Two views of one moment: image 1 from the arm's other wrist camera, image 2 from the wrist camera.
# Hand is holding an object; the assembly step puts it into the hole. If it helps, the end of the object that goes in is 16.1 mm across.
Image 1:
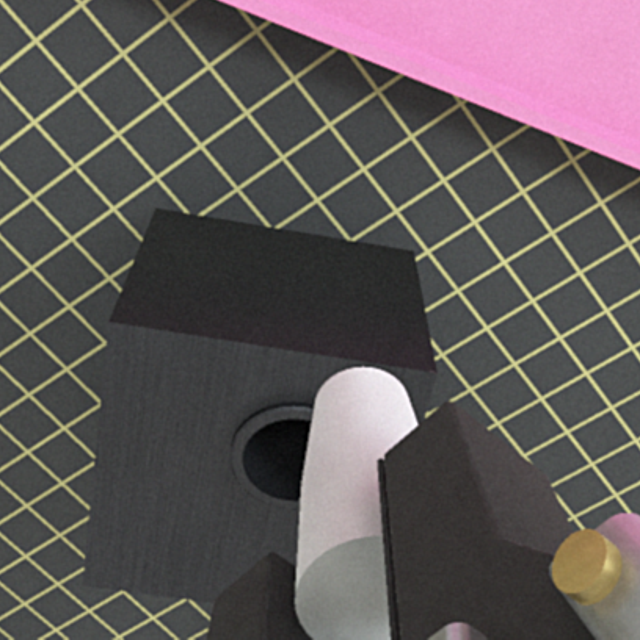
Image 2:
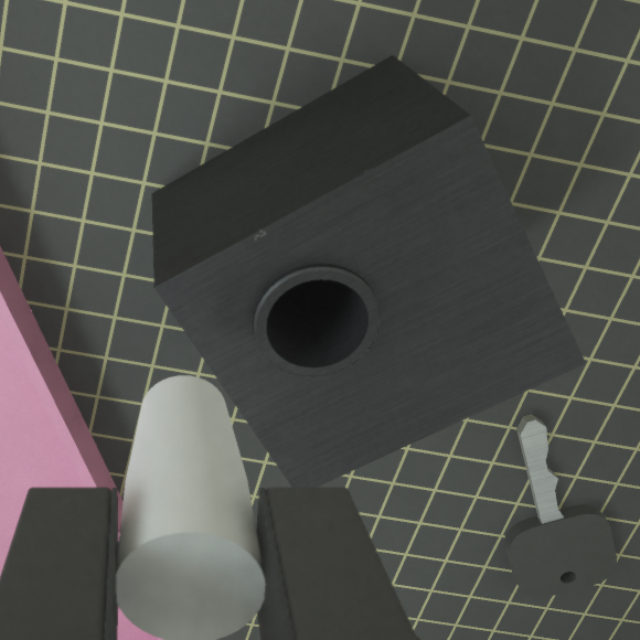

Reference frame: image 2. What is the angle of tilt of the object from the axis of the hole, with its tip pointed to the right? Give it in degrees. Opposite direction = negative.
1
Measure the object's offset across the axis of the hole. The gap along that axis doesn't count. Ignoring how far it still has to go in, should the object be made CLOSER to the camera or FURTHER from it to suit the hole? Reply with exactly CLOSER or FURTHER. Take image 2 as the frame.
CLOSER
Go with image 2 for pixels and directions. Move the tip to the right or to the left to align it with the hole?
Right
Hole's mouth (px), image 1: (294, 460)
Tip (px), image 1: (361, 407)
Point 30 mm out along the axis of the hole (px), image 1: (286, 614)
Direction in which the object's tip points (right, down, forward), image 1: [-0.02, -0.40, 0.92]
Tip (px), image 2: (183, 411)
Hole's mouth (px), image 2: (317, 324)
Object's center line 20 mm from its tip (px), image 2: (186, 505)
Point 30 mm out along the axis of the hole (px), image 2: (362, 443)
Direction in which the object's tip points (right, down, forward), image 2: [0.03, -0.42, 0.91]
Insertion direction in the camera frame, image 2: [0.00, -0.42, 0.91]
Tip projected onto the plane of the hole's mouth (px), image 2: (180, 359)
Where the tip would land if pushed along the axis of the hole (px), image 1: (358, 349)
